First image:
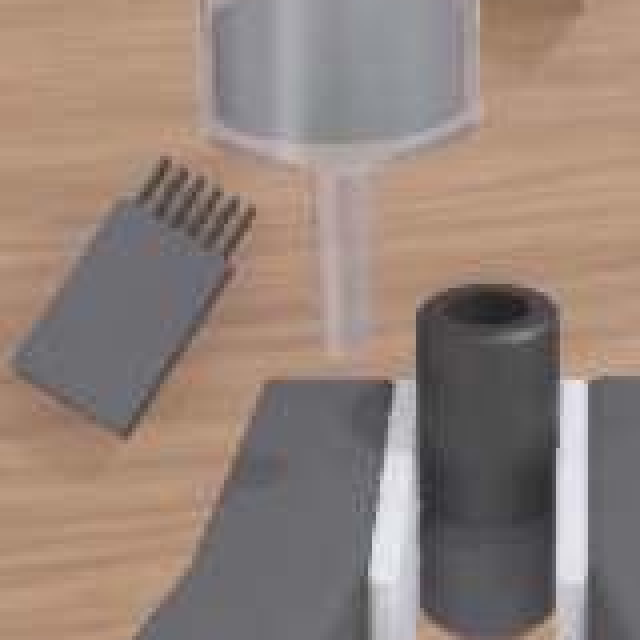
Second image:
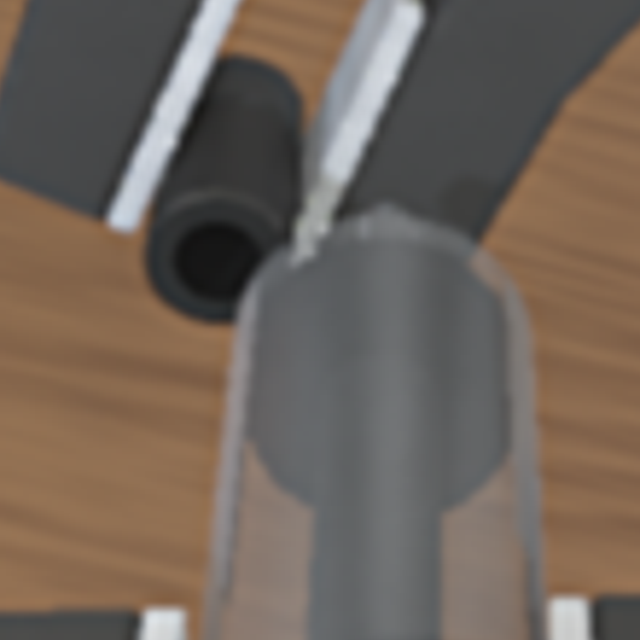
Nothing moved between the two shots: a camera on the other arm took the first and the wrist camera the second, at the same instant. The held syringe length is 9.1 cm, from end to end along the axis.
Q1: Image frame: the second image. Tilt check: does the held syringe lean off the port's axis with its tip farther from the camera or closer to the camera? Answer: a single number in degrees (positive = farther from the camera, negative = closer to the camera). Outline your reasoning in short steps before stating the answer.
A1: If it were straight, the held syringe would be seen about 27° from end-on
It's seen about 27° from end-on
Its rear end leans 27 - 27 = 0°
=> 0
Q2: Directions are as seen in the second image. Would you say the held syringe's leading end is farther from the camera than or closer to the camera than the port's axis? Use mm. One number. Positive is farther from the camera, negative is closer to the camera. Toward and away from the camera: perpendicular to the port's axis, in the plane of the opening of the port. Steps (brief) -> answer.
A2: The second image: tip at (387, 228), port at (217, 261)
The first image: tip at (346, 348), port at (487, 308)
Let g be the gap along the axis, d the offset away from the second image's camera, and s the offset to the right in the second image
s ≈ 10.9 mm
In the second image it looks -3.5 mm out along the axis: 0.47 g + 0.88 d - 0.05 s = -3.5
In the first image it looks -2.4 mm out along the axis: 0.92 g + 0.37 d - 0.11 s = -2.4
Solving: g = 0.1 mm, d = -3.4 mm
=> -3.4
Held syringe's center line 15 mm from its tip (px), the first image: (341, 134)
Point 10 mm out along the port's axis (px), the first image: (486, 172)
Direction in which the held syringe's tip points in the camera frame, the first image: [0.00, 0.98, 0.21]
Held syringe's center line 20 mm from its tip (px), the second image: (382, 381)
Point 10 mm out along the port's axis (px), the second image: (208, 335)
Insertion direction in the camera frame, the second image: [0.01, -0.36, 0.93]
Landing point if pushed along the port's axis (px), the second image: (387, 227)
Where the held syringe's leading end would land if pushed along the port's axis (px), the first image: (346, 350)
